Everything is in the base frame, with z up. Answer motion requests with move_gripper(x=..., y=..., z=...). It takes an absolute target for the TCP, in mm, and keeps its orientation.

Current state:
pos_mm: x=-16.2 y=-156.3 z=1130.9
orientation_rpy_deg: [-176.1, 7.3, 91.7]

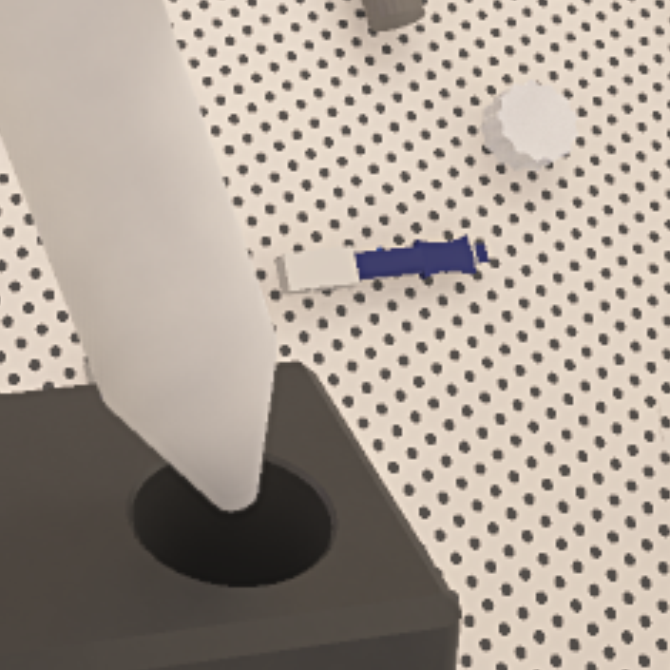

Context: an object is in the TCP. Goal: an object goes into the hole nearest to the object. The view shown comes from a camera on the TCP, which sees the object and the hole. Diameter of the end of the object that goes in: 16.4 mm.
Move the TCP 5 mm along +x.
move_gripper(x=-11.2, y=-156.3, z=1130.9)

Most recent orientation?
[-176.1, 7.3, 91.7]
